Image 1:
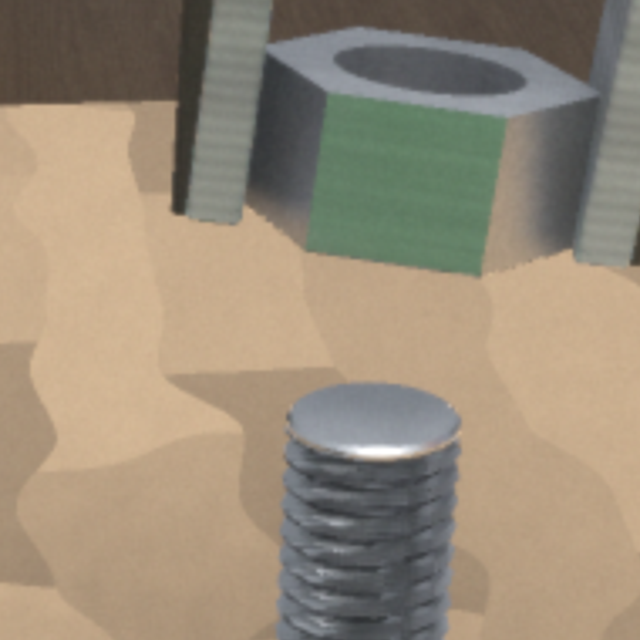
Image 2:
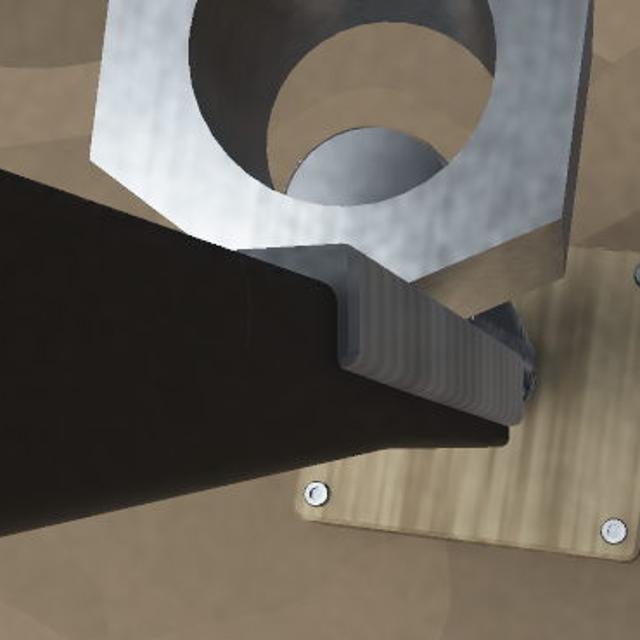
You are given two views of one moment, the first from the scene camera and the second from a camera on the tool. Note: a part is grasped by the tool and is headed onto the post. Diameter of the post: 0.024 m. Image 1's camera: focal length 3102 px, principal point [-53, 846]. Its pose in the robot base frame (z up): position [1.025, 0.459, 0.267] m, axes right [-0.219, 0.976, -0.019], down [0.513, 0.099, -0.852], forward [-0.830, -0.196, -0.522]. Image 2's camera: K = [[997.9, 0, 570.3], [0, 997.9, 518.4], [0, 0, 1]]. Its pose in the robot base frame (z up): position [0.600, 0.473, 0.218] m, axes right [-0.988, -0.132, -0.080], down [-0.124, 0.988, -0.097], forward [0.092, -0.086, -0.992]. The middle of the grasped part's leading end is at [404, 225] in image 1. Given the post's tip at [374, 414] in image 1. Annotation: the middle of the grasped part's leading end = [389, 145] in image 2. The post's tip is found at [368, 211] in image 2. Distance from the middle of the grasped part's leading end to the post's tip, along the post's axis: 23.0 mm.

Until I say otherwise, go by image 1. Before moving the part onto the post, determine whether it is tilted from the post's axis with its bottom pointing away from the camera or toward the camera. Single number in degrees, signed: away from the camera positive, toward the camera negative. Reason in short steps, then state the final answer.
If it were straight, the part would be seen about 70° from end-on
It's seen about 75° from end-on
Its upper end leans 75 - 70 = 5° away from the camera, so its bottom points toward the camera
Answer: -5
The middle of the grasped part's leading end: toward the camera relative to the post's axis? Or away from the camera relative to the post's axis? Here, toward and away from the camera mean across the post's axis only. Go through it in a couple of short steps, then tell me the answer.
Image 1: bottom at [404, 225], post at [374, 414]
Image 2: bottom at [389, 145], post at [368, 211]
Let g be the gap along the axis, d the offset away from image 1's camera, and s the offset to the right in image 1
s ≈ 2.6 mm
In image 1 it looks 24.7 mm out along the axis: 0.92 g + 0.4 d = 24.7
In image 2 it looks 5.6 mm across the axis (right is positive): 0.79 d - 0.61 s = 5.6
Solving: g = 22.9 mm, d = 9.1 mm
Answer: away
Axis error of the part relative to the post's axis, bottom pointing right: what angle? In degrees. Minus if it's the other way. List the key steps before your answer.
Bottom at [404, 225]
20 mm back along its center line: [429, 73]
If it were straight, that would be at [413, 75]
The difference has a component of 15.4 px right
At about 7.89 px/mm, that's 15.4 / 7.89 = 2.0 mm
Its upper end leans asin(2.0 / 20) = 6° that way, so its bottom points left
Answer: -6
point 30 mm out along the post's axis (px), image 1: [386, 197]
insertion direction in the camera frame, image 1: [0.02, 0.85, 0.52]
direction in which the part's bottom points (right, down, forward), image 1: [-0.09, 0.88, 0.46]
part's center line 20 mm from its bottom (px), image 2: [343, 54]
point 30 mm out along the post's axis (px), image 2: [279, 84]
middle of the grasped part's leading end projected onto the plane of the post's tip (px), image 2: [437, 232]
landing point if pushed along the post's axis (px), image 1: [394, 388]
